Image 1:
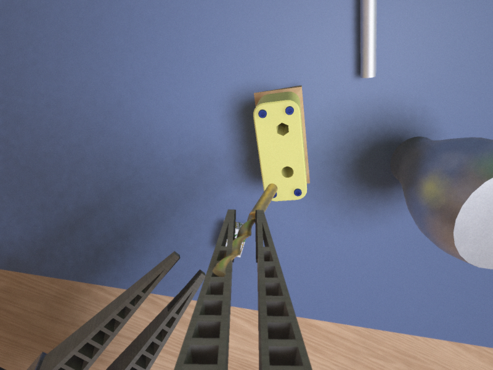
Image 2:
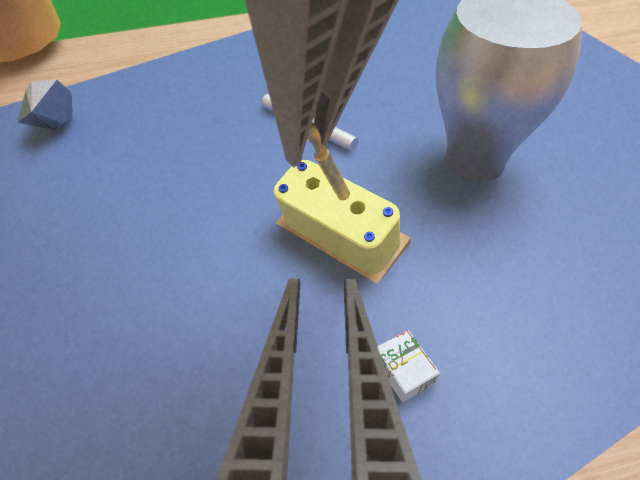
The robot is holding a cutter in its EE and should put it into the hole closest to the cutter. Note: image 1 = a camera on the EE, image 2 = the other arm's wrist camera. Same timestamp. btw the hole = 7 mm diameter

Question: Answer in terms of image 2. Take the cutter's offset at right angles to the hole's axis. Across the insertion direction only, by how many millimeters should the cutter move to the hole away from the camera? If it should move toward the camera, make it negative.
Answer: +5.3 mm
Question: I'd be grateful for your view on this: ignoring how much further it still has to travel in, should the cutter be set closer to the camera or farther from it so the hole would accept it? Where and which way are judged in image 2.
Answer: farther
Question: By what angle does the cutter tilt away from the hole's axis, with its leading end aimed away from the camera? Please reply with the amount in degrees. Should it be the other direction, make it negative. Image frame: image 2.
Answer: 6
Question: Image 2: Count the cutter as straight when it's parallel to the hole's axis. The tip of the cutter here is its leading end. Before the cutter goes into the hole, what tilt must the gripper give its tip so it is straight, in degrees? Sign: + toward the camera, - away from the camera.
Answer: +6°
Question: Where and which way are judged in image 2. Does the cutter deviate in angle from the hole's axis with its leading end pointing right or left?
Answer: right
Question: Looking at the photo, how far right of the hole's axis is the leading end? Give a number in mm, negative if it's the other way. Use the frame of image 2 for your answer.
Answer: -4.8
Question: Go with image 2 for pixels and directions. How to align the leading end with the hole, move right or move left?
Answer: right
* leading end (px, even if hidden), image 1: (272, 187)
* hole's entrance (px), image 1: (287, 172)
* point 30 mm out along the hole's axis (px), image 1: (285, 194)
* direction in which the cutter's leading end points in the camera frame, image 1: [0.32, -0.38, 0.87]
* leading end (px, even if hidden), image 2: (343, 194)
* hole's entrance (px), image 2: (357, 207)
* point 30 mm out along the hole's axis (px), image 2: (351, 167)
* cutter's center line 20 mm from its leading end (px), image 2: (331, 171)
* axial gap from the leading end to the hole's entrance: 20.0 mm
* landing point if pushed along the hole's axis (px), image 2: (348, 219)
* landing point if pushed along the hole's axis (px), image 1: (275, 173)
